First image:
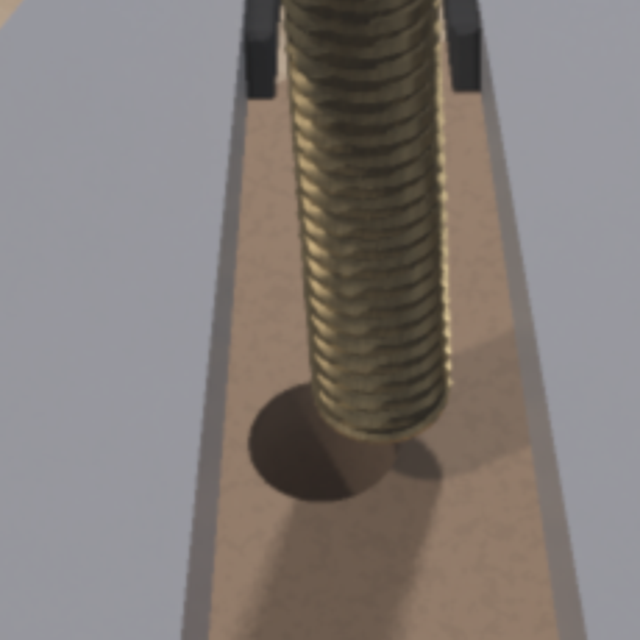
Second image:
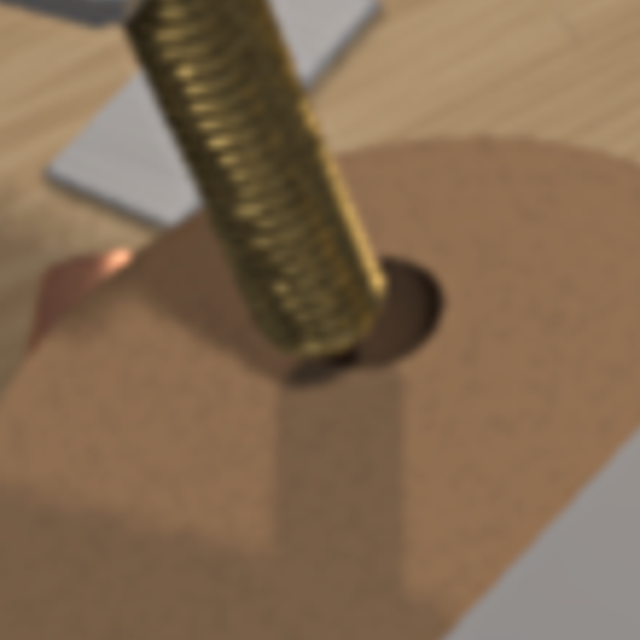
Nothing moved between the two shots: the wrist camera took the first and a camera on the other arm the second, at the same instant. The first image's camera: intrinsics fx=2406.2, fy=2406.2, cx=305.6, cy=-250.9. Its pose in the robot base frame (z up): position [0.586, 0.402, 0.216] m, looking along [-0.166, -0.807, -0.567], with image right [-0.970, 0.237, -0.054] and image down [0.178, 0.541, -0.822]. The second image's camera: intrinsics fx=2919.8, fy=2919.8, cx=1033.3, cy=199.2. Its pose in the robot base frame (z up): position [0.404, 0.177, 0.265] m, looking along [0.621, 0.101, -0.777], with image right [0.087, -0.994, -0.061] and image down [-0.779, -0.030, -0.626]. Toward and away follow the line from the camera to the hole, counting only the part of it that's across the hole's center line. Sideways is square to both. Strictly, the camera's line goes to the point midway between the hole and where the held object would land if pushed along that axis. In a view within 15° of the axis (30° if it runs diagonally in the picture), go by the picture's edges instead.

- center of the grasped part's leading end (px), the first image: [381, 392]
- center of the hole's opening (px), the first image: [323, 439]
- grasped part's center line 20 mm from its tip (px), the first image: [372, 224]
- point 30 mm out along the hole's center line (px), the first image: [304, 191]
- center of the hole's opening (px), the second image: [374, 312]
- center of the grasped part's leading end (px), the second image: [320, 308]
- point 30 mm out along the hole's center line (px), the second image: [292, 104]
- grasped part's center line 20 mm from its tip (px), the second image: [262, 169]
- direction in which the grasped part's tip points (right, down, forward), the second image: [0.06, 0.63, 0.78]
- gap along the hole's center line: 7 mm
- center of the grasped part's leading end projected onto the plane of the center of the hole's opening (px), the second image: [339, 353]
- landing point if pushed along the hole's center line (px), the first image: [384, 447]
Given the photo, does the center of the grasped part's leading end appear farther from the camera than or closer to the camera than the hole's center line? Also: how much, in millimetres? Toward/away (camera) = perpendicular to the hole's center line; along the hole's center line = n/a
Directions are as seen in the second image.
3 mm closer
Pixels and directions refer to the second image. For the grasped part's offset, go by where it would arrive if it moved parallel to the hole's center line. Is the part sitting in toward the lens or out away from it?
in
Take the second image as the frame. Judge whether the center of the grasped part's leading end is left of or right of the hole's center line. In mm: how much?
4 mm left
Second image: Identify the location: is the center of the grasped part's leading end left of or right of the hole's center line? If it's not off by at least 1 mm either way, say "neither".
left
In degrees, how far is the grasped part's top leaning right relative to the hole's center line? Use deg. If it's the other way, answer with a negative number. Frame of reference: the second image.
0
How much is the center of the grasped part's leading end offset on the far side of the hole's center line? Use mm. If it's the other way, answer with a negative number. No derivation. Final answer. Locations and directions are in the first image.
-1
